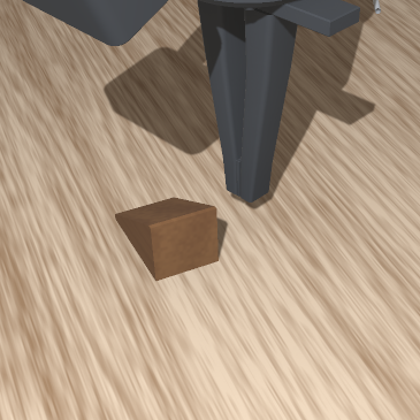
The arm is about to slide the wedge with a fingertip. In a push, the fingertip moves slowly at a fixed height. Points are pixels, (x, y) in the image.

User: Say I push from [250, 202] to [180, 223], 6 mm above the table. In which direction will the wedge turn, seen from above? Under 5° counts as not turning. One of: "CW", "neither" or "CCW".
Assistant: CCW
